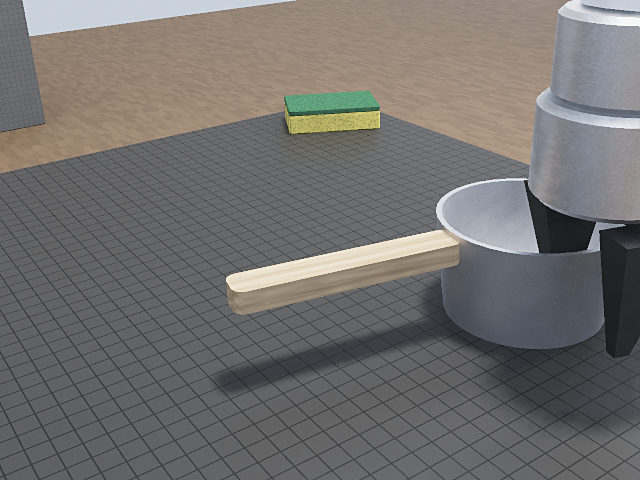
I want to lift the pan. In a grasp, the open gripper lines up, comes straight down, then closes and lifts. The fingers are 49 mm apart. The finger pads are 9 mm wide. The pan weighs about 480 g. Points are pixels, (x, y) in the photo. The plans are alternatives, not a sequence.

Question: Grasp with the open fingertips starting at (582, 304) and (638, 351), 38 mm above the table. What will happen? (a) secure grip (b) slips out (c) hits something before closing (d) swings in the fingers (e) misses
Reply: c

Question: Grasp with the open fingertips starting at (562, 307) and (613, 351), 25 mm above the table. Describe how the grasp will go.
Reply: It's held firmly, and lifts cleanly.

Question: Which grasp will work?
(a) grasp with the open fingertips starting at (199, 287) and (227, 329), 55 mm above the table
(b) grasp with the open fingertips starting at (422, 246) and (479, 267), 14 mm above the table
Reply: (b)
